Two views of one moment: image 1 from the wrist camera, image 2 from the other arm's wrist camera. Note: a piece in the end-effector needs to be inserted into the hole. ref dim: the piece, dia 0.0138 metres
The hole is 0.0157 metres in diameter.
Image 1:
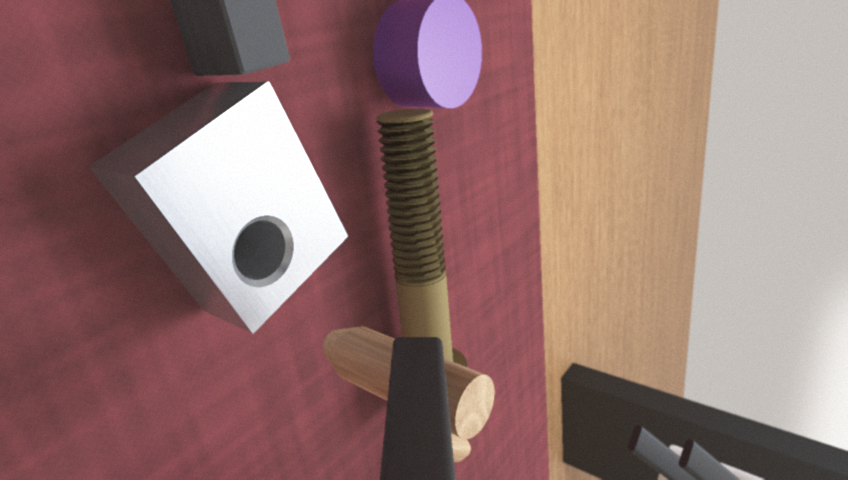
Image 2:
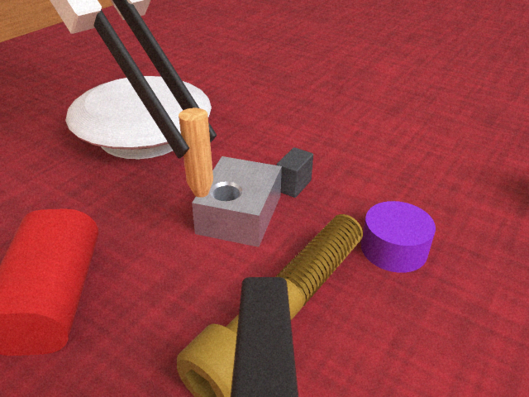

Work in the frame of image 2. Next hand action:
Swing the piece's back end 2 deg toward the camera, pivoting on its leading end. Move the piece 14 mm right and 22 mm away from the camera. Then guide it straight in.
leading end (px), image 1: (334, 343)
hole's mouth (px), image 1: (264, 251)
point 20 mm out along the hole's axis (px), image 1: (315, 266)
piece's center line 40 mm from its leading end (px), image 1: (454, 397)
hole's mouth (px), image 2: (226, 191)
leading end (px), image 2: (201, 193)
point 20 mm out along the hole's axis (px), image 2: (224, 162)
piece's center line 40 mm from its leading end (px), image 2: (194, 125)
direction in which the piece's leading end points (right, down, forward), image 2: [0.01, 0.81, 0.59]
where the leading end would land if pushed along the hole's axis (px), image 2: (203, 216)
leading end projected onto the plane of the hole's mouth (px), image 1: (295, 327)
